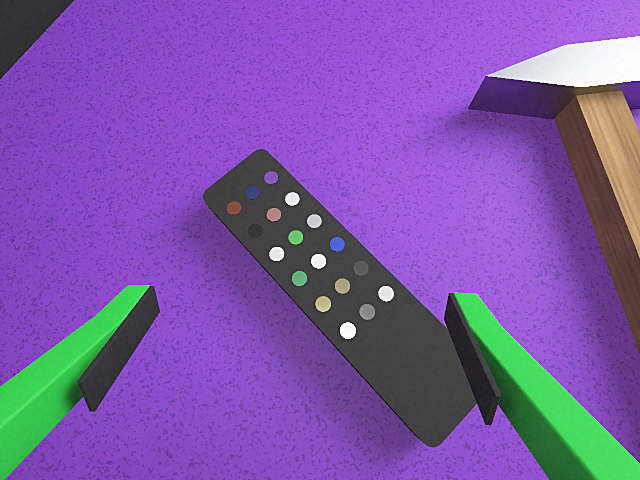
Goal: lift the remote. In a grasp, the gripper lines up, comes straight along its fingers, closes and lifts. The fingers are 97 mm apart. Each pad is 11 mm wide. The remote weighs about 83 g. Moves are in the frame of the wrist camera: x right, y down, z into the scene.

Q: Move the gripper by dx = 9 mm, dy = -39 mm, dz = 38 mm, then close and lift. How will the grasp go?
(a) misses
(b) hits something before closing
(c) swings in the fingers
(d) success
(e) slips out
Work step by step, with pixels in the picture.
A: Open fingertips: [214, 196] and [436, 199]
Their height above the table: 35 mm
Way in: clear.
Between the pads: nothing. They close 21 mm to the side of it.
Answer: a

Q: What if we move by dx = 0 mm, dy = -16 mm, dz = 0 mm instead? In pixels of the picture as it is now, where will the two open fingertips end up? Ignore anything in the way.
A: [157, 251] and [445, 257]

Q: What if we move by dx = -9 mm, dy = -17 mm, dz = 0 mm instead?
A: [130, 249] and [417, 255]
